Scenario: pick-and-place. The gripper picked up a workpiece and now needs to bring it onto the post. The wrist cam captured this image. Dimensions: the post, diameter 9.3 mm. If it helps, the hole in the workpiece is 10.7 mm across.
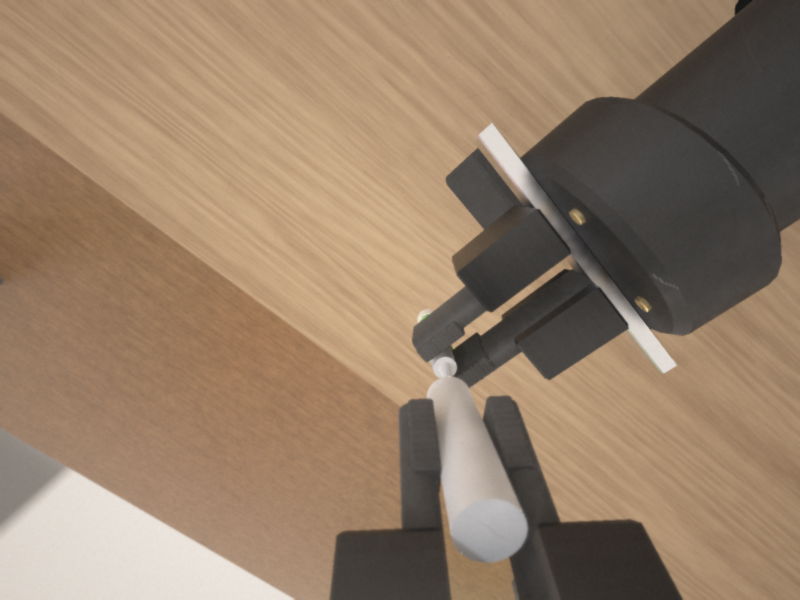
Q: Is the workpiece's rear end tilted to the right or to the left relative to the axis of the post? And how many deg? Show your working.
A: Leading end at (448, 396)
30 mm back along its center line: (469, 466)
If it were straight, that would be at (469, 465)
The difference has a component of 0.4 px to the left
At about 4.61 px/mm, that's 0.4 / 4.61 = 0.1 mm
Its rear end leans asin(0.1 / 30) = 0° that way
Answer: 0 deg
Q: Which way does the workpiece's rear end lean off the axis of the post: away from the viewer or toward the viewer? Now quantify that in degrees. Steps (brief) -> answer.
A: If it were straight, the workpiece would be seen about 30° from end-on
It's seen about 30° from end-on
Its rear end leans 30 - 30 = 0°
Answer: 0 deg
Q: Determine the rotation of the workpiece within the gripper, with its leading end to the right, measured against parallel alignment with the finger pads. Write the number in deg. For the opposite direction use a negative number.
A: 0
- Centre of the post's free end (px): (449, 380)
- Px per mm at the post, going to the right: 3.0
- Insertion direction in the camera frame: [-0.02, -0.20, 0.98]
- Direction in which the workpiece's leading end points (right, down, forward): [-0.02, -0.21, 0.98]
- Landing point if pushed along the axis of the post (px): (443, 381)
